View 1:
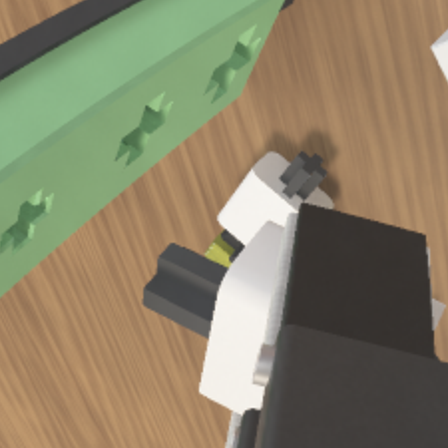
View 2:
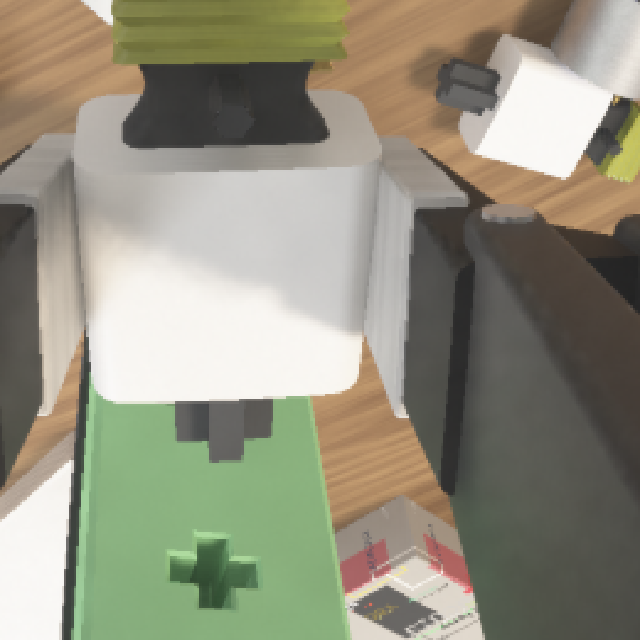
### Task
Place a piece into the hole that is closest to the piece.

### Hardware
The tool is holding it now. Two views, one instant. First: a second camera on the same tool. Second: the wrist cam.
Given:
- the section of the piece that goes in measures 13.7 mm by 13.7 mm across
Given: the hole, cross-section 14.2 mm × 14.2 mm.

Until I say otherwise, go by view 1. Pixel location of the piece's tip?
(161, 274)
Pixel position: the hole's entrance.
(26, 223)
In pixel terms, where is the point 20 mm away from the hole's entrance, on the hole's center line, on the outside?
(105, 282)
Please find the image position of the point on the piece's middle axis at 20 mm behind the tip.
(255, 321)
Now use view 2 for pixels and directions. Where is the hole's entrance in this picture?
(214, 570)
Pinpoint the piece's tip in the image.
(222, 429)
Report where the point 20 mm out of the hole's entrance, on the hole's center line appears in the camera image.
(243, 496)
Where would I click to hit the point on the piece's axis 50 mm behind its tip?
(225, 124)
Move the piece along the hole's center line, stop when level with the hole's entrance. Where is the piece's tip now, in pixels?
(186, 538)
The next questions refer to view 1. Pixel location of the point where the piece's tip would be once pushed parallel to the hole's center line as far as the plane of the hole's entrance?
(49, 192)
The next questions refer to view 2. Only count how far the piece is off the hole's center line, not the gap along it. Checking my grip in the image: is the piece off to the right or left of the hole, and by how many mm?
Left, 6.0 mm
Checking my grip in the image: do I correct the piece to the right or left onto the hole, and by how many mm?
Right, 6.0 mm
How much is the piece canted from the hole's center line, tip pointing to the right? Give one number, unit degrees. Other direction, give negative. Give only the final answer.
12
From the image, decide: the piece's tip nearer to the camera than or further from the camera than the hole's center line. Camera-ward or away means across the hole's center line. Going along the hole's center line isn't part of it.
further
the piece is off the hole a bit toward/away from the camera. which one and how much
away, 4.3 mm
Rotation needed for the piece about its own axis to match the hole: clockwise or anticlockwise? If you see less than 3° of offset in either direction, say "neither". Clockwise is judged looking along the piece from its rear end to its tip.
neither
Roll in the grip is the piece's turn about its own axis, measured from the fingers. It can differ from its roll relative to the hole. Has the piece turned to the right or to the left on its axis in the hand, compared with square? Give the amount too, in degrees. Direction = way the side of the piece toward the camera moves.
right, 4°
